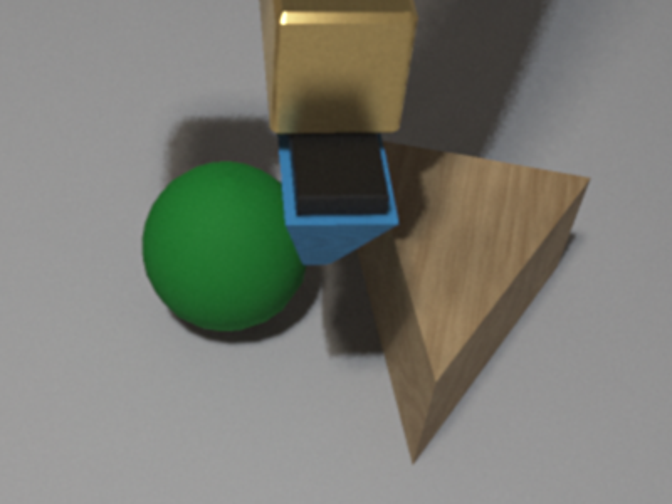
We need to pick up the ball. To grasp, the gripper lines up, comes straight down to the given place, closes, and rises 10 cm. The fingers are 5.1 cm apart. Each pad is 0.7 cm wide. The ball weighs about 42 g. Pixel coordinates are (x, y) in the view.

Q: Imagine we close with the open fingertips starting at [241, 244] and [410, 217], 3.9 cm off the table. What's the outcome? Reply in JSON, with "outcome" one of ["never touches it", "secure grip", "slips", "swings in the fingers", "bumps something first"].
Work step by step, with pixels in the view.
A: Way in: a finger hits the ball at [237, 214].
Answer: {"outcome": "bumps something first"}
